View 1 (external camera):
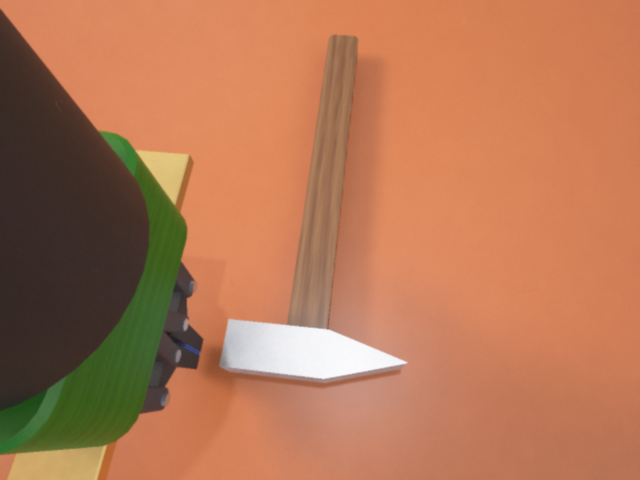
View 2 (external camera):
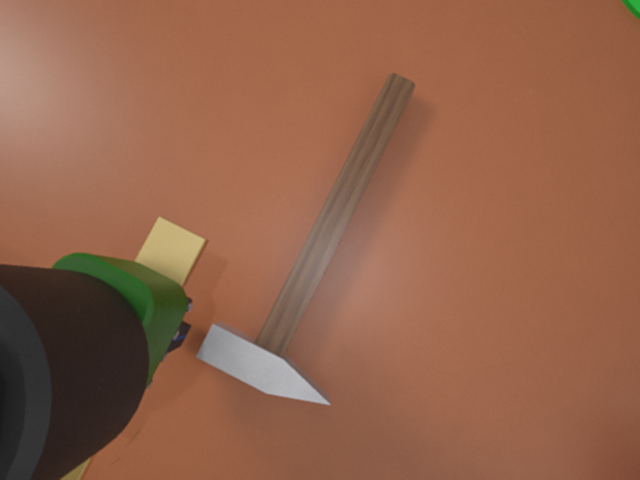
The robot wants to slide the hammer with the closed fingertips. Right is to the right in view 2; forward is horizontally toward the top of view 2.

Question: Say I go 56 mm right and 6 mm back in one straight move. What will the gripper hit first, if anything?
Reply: The hammer
